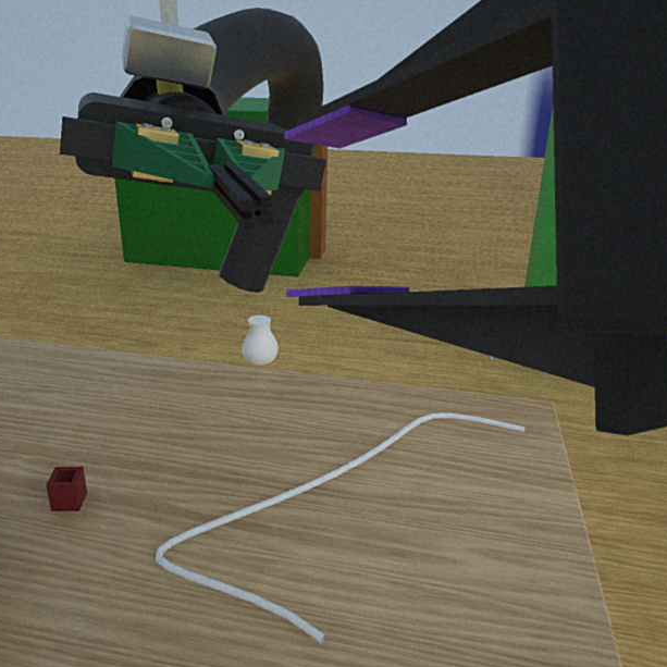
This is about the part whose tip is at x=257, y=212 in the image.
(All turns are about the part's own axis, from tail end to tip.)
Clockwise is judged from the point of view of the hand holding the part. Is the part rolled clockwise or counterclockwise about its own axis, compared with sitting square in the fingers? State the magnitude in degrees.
16.6° clockwise
